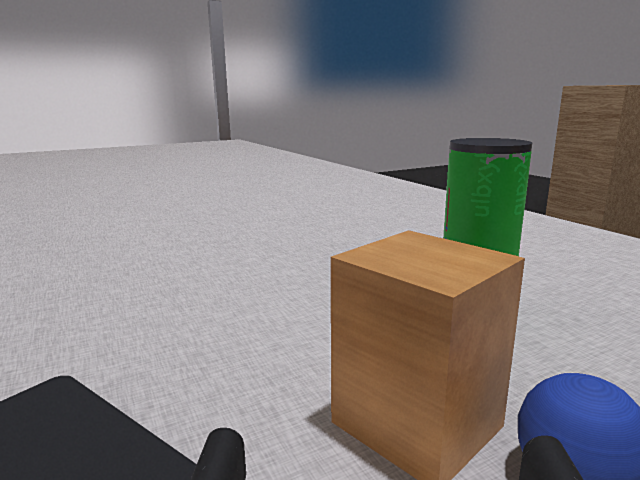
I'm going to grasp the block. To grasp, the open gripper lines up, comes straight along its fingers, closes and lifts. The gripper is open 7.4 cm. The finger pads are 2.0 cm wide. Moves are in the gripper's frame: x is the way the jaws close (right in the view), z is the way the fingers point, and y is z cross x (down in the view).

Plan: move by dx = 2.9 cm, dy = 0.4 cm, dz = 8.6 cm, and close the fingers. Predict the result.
It slips out as the fingers close.

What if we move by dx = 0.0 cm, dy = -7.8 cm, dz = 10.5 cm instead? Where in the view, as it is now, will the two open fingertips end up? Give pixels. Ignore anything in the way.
(283, 134) and (454, 133)

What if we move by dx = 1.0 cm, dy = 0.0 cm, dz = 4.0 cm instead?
(296, 373) and (508, 377)

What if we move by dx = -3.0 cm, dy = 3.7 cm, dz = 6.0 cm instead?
(210, 420) and (386, 424)
